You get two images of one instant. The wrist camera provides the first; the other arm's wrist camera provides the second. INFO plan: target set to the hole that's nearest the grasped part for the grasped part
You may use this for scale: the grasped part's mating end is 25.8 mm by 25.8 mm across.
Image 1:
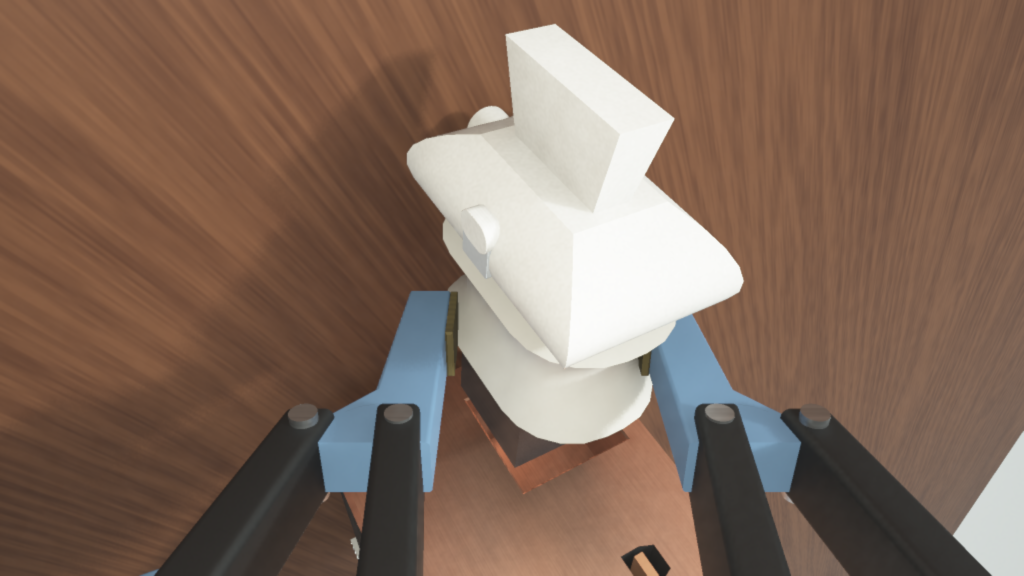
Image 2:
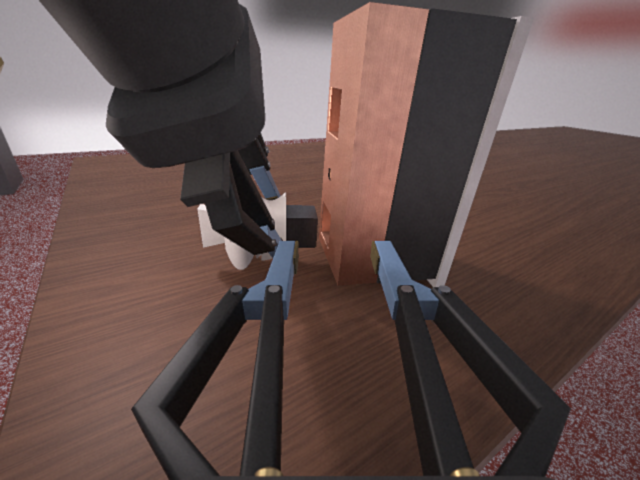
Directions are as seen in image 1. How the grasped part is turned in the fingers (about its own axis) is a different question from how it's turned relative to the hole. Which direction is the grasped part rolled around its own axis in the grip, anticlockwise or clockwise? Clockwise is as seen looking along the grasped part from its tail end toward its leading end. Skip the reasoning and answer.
anticlockwise

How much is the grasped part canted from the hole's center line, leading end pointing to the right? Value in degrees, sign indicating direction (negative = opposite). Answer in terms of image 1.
-3.7

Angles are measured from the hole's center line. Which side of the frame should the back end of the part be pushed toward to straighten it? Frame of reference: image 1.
Left

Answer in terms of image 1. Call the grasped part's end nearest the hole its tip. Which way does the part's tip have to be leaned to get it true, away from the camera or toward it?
Away

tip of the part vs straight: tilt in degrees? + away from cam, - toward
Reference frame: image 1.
-2.4°

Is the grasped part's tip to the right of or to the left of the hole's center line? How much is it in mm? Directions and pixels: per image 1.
left, 3.1 mm

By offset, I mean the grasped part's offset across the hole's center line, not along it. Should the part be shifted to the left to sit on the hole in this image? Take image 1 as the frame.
No

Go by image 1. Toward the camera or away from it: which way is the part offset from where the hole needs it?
Toward
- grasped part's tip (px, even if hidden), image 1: (533, 407)
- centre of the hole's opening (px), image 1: (545, 418)
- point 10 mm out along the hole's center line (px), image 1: (546, 395)
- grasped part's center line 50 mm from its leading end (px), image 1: (556, 253)
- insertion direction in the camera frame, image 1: [0.00, 0.68, 0.73]
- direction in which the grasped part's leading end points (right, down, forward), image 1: [-0.07, 0.71, 0.71]
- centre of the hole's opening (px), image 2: (325, 224)
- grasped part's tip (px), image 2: (315, 226)
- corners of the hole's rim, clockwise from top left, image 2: (323, 201), (330, 215), (328, 248), (320, 231)
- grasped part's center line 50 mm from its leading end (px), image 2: (252, 226)
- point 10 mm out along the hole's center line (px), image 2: (313, 224)
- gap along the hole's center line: 9.3 mm
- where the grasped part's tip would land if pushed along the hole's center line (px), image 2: (326, 225)
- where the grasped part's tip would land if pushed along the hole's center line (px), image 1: (532, 428)
